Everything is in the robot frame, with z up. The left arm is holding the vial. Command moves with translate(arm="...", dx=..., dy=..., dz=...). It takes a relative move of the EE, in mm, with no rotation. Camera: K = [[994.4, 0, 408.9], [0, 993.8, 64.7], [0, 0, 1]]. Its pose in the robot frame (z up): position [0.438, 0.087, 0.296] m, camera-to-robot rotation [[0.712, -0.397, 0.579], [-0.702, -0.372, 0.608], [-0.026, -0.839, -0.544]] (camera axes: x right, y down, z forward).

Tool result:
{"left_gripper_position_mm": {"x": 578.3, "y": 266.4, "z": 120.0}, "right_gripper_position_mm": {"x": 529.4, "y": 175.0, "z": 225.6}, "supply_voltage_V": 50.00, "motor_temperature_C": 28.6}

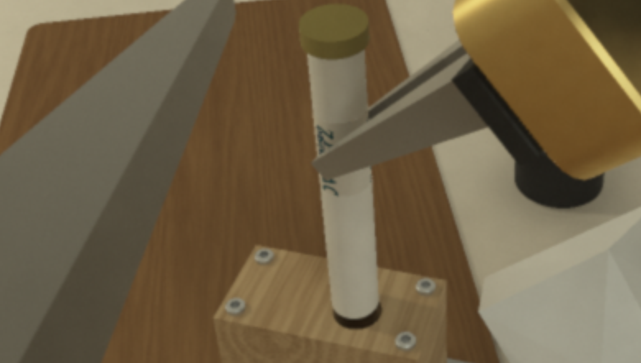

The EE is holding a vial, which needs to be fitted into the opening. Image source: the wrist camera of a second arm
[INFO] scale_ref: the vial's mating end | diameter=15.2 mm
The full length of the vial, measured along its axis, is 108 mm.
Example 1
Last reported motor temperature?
28.6 C

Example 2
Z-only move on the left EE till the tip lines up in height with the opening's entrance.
translate(arm="left", dx=0.0, dy=0.0, dz=-2.1)
